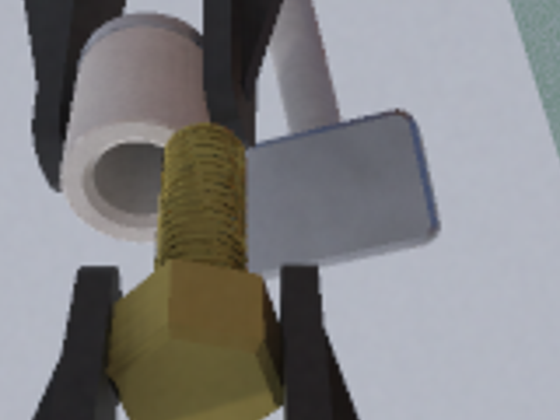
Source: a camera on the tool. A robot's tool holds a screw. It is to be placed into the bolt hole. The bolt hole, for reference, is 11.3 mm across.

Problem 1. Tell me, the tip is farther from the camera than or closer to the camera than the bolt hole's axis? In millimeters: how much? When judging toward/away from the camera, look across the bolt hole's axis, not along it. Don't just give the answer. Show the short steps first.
Tip at (204, 155), bolt hole at (139, 185)
Gap along the axis ≈ 2.0 mm
Pushed straight in, it lands at (205, 145)
Its miss has a component of 44.6 px closer to the camera
Scale that way ≈ 6.72 px/mm
Offset = 44.6 / 6.72 = 6.6 mm
Answer: Closer, 6.6 mm
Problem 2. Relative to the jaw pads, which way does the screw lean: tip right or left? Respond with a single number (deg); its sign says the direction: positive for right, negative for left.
0
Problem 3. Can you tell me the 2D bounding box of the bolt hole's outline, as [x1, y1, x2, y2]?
[92, 147, 185, 220]
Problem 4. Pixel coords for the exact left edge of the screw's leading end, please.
(163, 152)
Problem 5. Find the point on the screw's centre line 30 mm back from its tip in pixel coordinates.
(198, 336)
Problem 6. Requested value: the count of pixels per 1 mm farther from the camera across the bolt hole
6.5
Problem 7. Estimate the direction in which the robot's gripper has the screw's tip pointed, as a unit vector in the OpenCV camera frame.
[0.00, -0.69, 0.72]
